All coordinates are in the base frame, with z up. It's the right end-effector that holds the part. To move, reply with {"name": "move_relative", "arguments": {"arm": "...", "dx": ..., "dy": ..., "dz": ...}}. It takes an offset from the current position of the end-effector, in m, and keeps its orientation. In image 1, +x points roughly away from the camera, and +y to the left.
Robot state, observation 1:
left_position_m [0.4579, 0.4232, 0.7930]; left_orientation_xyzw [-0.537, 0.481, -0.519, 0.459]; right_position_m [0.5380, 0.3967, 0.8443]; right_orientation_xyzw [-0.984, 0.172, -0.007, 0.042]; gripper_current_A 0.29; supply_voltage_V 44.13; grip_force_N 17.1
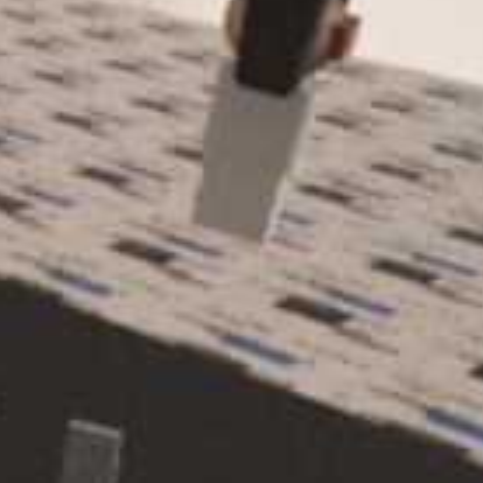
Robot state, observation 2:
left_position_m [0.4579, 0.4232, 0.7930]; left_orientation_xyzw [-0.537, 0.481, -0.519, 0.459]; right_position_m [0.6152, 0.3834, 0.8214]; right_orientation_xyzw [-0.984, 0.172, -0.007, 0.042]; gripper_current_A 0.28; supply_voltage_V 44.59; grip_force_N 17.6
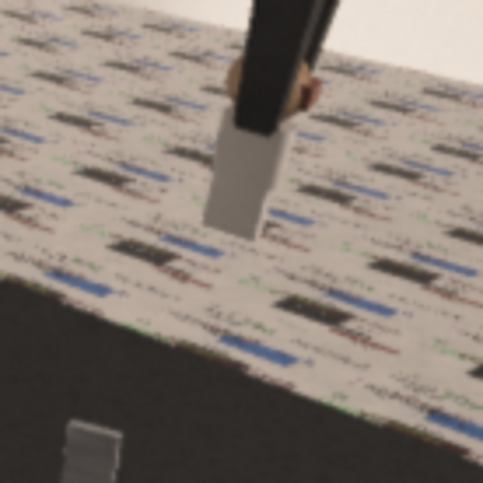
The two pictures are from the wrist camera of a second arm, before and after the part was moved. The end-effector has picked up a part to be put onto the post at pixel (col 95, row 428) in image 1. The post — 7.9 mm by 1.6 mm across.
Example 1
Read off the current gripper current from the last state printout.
0.28 A

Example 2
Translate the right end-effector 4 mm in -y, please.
{"name": "move_relative", "arguments": {"arm": "right", "dx": 0.0000, "dy": -0.0040, "dz": 0.0000}}
